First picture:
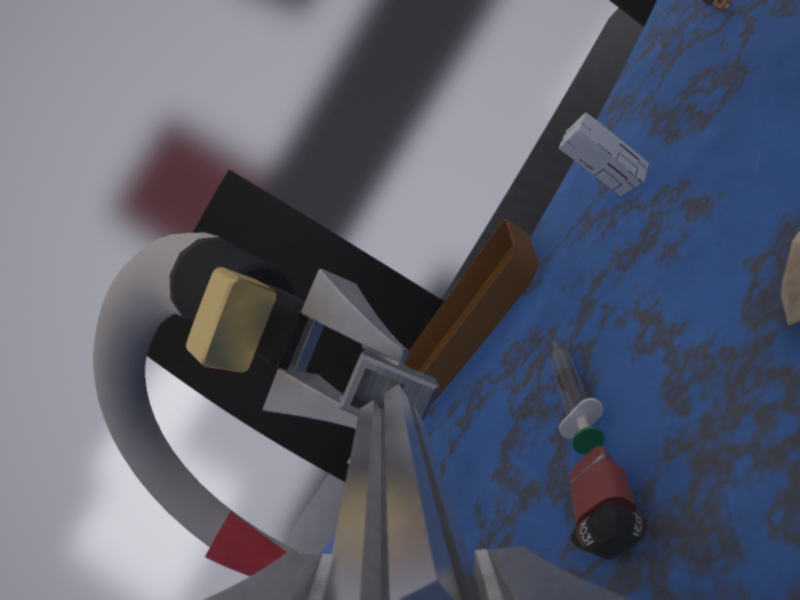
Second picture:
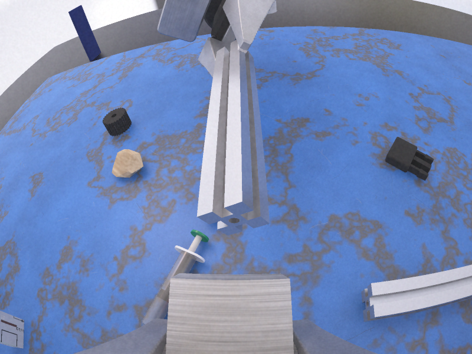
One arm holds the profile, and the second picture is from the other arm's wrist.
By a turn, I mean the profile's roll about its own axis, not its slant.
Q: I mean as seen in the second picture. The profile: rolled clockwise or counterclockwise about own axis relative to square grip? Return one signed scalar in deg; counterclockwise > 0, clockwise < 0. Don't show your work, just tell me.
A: -31
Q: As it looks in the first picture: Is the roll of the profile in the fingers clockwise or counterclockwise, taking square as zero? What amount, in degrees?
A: counterclockwise, 31 degrees
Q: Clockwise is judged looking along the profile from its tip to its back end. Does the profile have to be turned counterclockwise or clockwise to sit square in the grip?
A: counterclockwise
